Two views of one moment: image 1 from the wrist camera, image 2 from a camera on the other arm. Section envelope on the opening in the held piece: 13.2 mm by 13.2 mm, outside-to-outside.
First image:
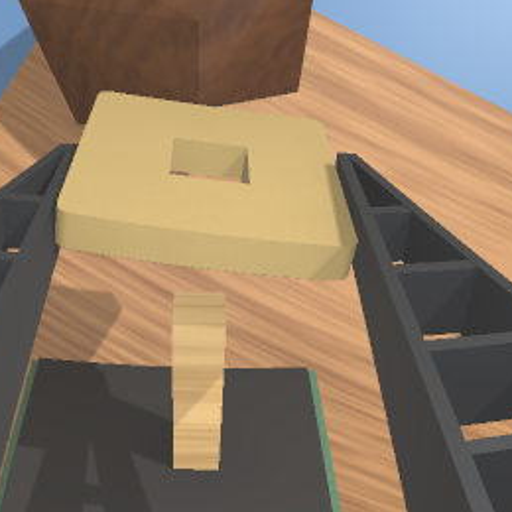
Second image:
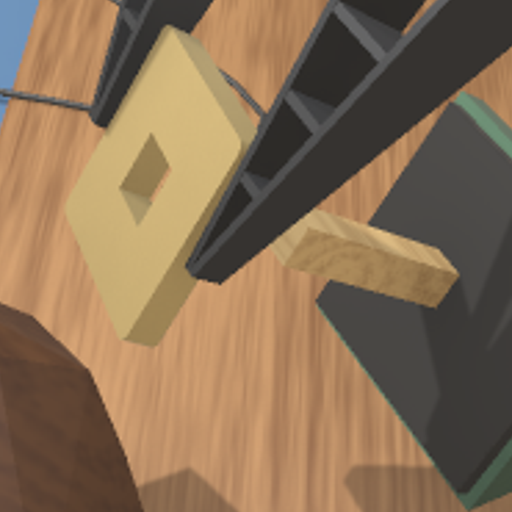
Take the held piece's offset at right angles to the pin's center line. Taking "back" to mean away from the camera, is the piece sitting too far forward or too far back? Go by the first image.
too far forward

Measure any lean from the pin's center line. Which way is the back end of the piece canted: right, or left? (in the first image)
It's canted right.

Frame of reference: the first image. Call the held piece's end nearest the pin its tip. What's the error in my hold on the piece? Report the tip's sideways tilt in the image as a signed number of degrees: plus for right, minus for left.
-6°

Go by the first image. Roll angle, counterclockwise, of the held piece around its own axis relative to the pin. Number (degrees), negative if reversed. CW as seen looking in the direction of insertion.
-1
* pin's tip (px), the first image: (199, 308)
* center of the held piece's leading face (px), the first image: (204, 193)
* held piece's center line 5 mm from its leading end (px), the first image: (208, 169)
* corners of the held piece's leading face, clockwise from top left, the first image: (96, 119), (314, 149), (350, 283), (51, 247)
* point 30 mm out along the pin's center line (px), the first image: (202, 181)
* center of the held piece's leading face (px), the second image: (176, 190)
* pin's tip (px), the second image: (285, 232)
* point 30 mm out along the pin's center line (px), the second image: (166, 196)
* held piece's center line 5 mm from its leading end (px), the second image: (153, 182)
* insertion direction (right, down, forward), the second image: [0.63, 0.11, 0.77]
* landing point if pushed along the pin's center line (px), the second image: (288, 225)
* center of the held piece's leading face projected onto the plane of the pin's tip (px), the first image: (201, 313)

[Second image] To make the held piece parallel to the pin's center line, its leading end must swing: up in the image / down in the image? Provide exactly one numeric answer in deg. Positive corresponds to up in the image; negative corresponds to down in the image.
+2

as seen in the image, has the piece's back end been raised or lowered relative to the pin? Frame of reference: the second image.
it's been raised.
